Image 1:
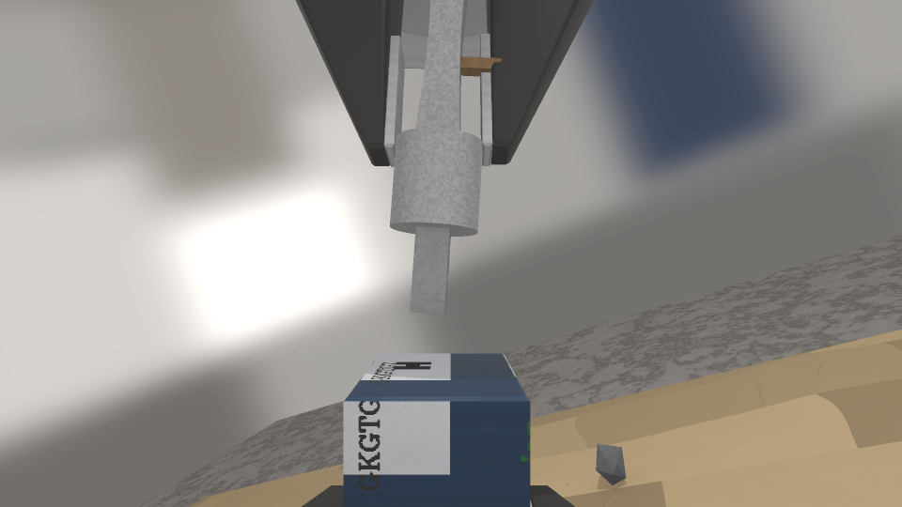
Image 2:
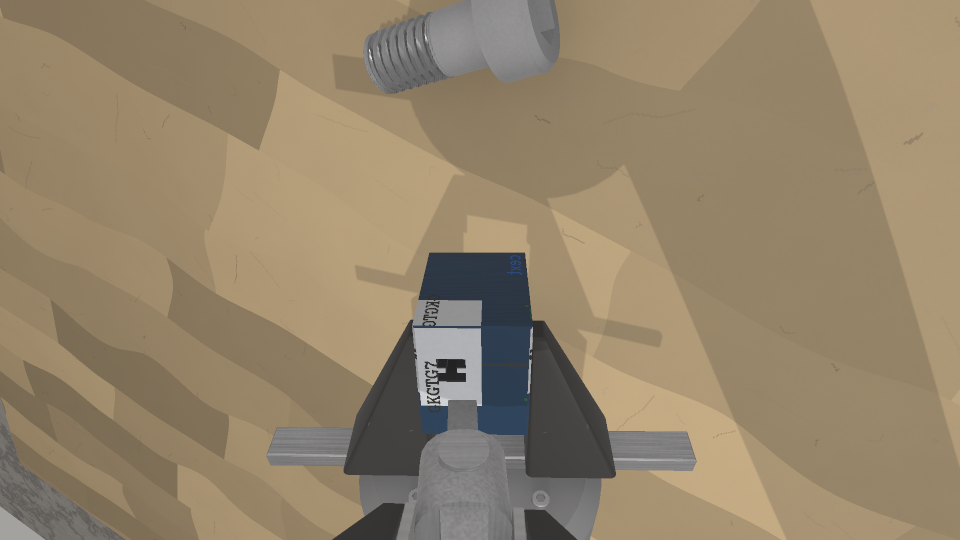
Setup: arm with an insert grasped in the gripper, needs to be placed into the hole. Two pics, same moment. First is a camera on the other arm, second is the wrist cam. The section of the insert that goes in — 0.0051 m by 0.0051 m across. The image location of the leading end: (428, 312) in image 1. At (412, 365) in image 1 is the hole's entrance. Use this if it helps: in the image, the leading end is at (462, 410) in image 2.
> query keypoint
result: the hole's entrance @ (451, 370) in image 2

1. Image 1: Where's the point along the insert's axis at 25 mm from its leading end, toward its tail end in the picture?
(439, 153)
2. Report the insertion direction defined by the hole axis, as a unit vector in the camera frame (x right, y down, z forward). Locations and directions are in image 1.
[0.00, 1.00, -0.01]
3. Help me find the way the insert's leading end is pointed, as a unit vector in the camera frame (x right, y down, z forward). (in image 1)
[-0.06, 0.99, -0.10]
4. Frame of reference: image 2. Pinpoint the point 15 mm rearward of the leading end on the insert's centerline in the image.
(462, 473)
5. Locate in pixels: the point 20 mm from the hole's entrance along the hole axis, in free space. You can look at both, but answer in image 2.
(442, 451)
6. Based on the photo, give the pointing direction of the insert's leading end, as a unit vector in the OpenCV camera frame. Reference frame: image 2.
[-0.04, -0.41, 0.91]
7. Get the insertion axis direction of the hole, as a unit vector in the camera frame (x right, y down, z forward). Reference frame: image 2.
[0.02, -0.49, 0.87]
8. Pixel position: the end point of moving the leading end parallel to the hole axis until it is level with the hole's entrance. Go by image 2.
(464, 379)
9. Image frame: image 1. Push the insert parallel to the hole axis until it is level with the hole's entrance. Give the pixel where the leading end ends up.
(428, 368)
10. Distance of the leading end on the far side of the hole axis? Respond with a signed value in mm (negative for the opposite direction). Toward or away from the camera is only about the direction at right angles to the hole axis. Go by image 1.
-2.3
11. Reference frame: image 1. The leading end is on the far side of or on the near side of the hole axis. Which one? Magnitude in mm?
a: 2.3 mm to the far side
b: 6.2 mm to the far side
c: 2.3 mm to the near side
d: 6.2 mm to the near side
c
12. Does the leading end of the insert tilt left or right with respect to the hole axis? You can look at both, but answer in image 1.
left
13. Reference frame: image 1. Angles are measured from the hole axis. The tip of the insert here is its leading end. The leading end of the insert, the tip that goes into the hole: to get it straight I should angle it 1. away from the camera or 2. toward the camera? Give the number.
1
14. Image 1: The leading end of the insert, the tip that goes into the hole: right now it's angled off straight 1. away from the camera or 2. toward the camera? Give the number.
2
